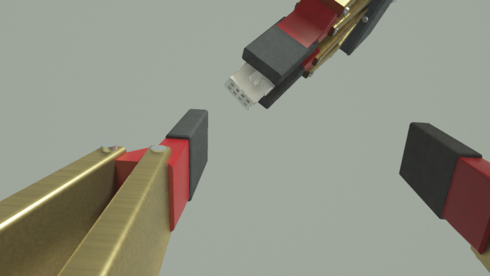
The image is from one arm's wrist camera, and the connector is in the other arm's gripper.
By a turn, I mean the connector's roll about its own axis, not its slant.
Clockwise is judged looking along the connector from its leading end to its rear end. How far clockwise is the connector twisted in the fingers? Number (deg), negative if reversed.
+14
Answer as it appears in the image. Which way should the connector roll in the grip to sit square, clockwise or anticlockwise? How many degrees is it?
anticlockwise, 14°
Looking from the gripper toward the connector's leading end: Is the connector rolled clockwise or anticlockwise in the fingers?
anticlockwise
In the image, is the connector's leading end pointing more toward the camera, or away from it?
toward
